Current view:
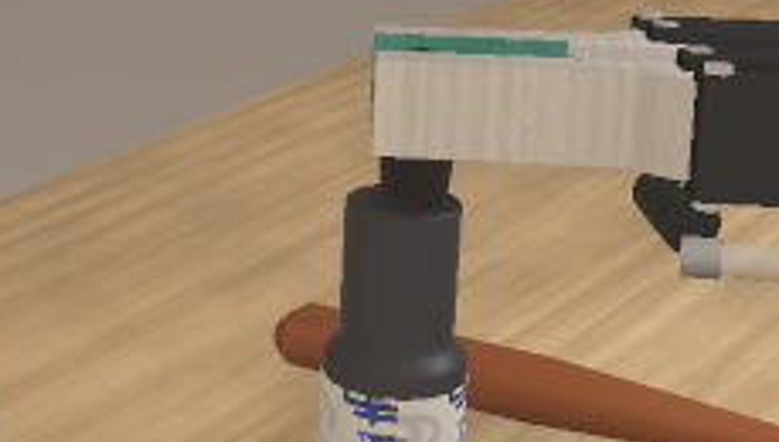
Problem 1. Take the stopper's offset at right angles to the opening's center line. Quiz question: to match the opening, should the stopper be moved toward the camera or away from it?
Toward it
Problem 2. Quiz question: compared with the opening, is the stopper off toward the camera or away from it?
Away from it
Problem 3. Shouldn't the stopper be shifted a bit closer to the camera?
Yes
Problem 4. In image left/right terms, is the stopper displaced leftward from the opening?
No
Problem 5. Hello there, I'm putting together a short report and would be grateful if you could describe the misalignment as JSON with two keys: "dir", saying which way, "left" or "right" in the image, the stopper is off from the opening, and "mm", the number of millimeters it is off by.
{"dir": "right", "mm": 1.7}
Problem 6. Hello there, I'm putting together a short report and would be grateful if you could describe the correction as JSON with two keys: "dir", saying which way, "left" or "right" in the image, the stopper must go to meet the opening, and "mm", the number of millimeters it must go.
{"dir": "left", "mm": 1.7}
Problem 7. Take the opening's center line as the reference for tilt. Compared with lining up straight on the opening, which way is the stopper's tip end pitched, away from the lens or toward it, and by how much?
Away from the lens, 8.3°
